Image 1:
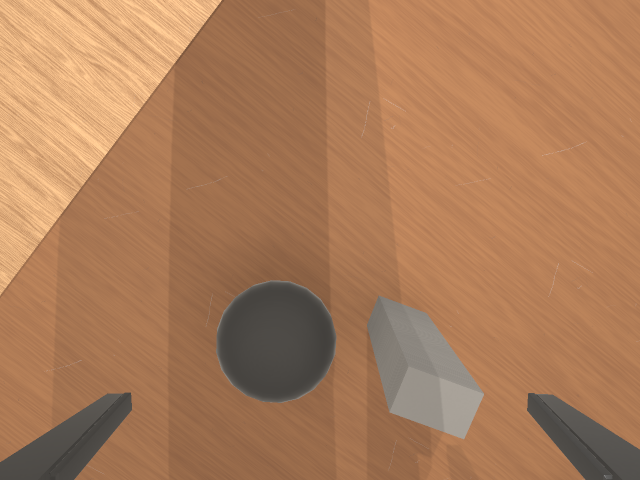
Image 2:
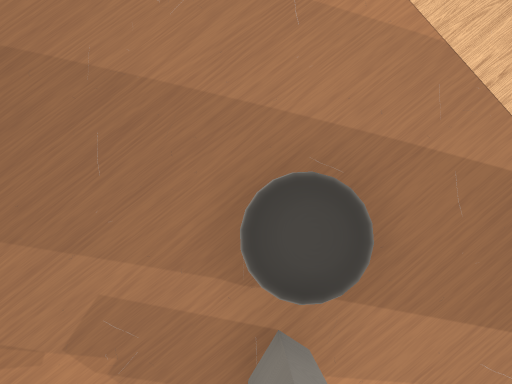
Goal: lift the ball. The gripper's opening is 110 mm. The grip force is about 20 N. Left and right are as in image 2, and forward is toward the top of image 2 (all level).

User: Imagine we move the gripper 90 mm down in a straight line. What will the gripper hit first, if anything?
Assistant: Nothing
